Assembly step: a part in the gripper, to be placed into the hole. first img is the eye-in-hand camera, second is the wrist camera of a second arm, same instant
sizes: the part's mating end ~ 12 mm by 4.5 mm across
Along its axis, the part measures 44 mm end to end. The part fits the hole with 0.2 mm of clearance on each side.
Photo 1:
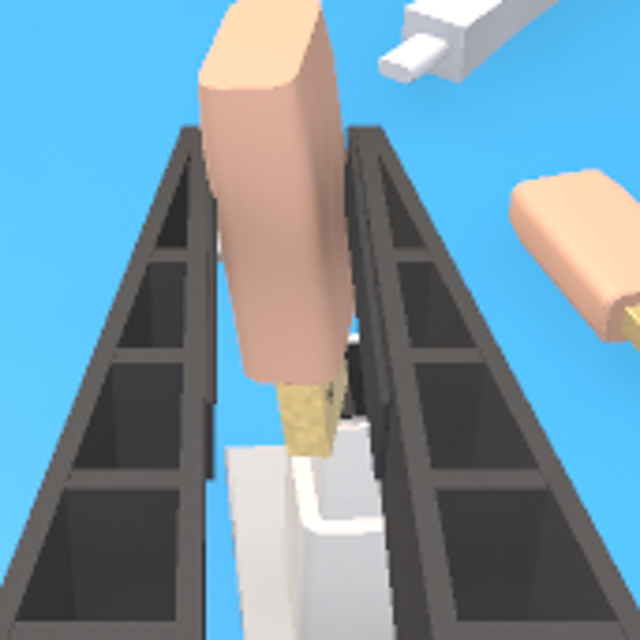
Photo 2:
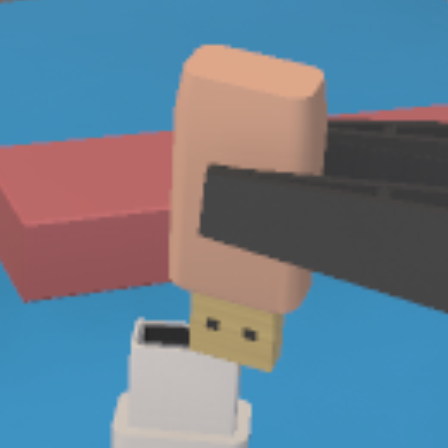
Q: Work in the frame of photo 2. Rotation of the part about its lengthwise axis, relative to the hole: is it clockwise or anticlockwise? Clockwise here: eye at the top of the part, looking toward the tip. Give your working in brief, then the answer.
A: Across its tip, its midline runs from [194, 341] to [276, 364]
Matched to the hole, that would run from [191, 349] to [278, 356]
So it's rolled about 17° clockwise
So: clockwise
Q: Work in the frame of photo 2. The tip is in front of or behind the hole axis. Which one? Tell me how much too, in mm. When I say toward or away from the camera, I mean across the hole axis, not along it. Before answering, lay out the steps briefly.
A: Photo 2: tip at [234, 352], hole at [188, 337]
Photo 1: tip at [318, 417], hole at [351, 379]
Let g be the gap along the axis, d the offset away from photo 2's camera, and s the offset to the right in photo 2
s ≈ 6.6 mm
In photo 2 it looks -1.8 mm out along the axis: 0.86 g + 0.5 d - 0.01 s = -1.8
In photo 1 it looks -3.2 mm across the axis (right is positive): 0.98 d + 0.22 s = -3.2
Solving: g = 0.7 mm, d = -4.7 mm
So: in front, 4.7 mm
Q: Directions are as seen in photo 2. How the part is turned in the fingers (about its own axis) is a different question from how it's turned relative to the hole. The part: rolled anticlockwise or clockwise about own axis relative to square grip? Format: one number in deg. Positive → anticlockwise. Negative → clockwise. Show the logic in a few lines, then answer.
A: Across its tip, its midline runs from [194, 341] to [276, 364]
Square in the fingers, that would run from [191, 347] to [278, 358]
So it's rolled about 13° clockwise
So: -13
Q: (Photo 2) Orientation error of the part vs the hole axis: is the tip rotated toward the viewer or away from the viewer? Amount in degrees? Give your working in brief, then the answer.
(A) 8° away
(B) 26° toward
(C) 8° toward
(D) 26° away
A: If it were straight, the part would be seen about 59° from end-on
It's seen about 51° from end-on
Its top leans 59 - 51 = 8° toward the viewer, so its tip points away from the viewer
So: A
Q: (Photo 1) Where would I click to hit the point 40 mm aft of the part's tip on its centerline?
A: [267, 82]
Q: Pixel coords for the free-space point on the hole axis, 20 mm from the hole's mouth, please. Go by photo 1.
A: [361, 225]
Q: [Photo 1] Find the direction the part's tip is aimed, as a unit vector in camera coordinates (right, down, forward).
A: [0.15, 0.83, 0.54]
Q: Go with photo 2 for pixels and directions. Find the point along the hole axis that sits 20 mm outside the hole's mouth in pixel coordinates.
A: [196, 208]
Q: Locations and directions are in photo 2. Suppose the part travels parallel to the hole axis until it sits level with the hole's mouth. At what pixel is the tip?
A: [234, 357]
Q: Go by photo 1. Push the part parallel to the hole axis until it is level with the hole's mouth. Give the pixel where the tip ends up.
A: [318, 423]
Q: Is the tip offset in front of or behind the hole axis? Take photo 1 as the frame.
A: in front
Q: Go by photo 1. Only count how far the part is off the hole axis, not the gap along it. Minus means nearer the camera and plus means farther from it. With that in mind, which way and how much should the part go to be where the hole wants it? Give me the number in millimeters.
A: +7.4 mm
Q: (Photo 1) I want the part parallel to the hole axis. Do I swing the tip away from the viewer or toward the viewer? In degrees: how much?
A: toward, 1°
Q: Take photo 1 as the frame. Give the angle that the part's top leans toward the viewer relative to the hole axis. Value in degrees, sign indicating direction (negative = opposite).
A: +1
